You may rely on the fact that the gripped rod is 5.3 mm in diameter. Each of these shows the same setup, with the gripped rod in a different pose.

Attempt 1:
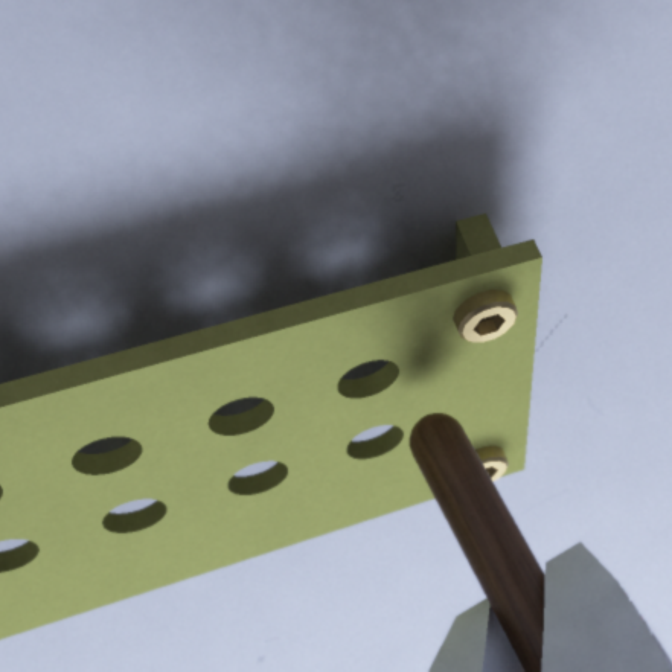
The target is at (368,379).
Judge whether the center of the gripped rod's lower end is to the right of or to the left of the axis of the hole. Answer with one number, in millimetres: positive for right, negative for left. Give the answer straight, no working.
4

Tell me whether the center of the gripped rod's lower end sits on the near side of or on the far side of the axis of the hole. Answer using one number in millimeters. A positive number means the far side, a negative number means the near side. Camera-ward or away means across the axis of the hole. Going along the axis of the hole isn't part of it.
5
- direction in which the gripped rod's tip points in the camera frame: [-0.47, -0.68, 0.56]

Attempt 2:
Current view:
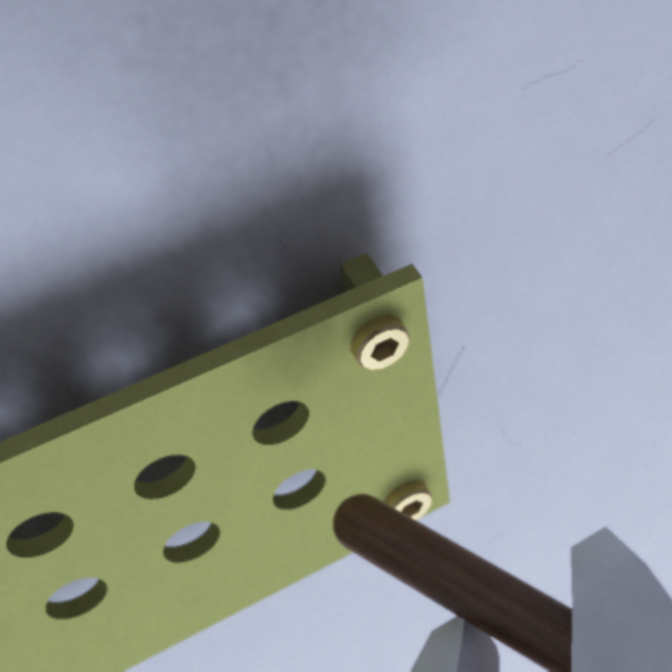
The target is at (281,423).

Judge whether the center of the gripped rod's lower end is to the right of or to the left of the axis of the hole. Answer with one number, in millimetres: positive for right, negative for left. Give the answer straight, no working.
1

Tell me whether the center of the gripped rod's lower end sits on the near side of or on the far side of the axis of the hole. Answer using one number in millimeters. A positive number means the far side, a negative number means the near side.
3
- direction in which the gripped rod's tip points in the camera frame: [-0.79, -0.28, 0.55]

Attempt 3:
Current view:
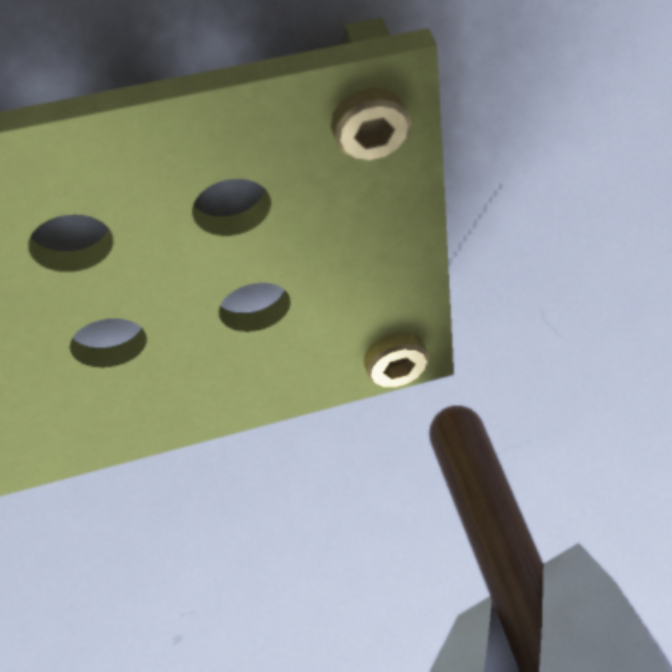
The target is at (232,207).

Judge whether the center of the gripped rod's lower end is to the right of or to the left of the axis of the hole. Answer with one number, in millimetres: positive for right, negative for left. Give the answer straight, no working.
12

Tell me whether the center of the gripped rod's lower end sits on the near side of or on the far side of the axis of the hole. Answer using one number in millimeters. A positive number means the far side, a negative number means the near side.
32
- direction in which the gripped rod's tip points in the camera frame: [-0.37, -0.70, 0.61]
